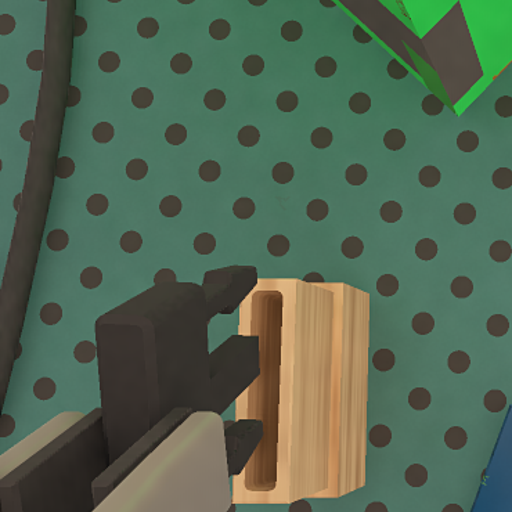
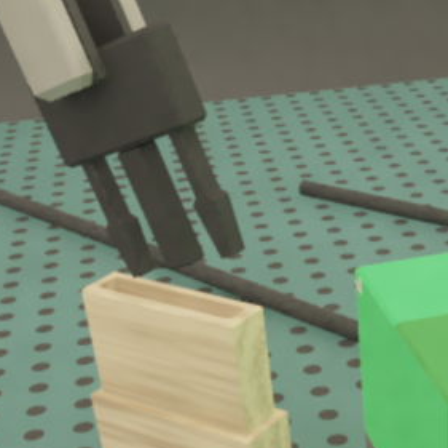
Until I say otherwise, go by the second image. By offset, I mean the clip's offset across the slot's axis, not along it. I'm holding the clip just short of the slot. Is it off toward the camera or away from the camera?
It's off toward the camera.

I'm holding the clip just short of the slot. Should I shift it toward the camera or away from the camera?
I should shift it away from the camera.

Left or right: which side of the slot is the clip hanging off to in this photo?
right

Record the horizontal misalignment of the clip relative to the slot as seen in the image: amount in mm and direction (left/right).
4.7 mm right

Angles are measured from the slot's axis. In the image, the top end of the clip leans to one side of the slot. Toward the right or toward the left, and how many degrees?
Toward the left, 15°

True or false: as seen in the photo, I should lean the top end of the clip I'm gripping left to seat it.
False

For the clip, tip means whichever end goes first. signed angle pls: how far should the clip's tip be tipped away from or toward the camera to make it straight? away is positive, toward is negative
+14°

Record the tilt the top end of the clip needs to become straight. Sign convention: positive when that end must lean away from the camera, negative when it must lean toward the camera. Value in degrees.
-14°
